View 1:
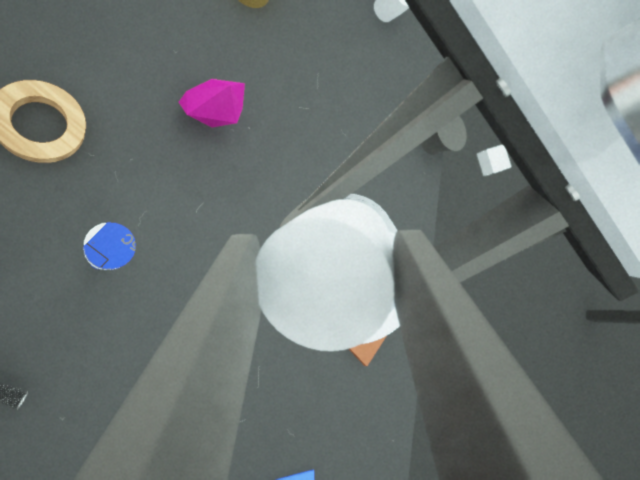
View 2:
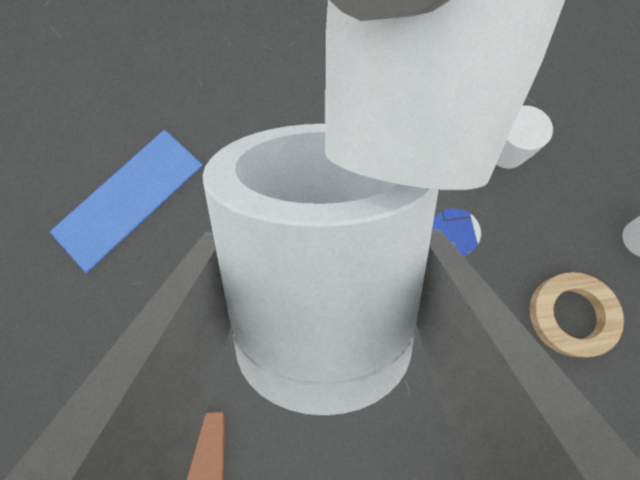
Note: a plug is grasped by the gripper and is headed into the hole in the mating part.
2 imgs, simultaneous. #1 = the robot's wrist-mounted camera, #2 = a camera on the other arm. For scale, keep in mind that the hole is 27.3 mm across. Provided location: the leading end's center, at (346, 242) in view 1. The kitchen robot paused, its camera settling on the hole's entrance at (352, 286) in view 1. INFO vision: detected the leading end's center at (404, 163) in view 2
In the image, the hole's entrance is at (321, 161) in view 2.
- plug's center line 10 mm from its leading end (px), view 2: (420, 89)
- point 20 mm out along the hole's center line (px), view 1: (358, 321)
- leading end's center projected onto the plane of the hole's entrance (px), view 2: (403, 180)
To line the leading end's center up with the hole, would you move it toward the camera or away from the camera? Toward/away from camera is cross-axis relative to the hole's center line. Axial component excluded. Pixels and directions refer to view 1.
away
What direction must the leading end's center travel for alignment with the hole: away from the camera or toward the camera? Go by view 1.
away
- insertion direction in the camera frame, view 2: [0.02, 0.83, 0.56]
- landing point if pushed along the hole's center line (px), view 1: (345, 239)
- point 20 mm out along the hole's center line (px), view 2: (319, 21)
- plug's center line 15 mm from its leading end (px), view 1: (335, 261)
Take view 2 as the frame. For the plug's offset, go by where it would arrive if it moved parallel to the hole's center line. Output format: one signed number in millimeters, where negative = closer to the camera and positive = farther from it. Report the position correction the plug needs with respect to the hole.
5.8
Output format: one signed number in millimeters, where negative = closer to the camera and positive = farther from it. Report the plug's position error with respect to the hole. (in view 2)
-5.8
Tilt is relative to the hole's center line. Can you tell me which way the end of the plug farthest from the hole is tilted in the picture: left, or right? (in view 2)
Right
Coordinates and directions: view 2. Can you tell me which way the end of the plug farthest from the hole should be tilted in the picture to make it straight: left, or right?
Left
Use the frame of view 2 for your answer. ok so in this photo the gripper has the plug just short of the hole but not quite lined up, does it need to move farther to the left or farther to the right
farther to the left
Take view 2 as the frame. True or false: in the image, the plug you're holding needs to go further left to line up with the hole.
True
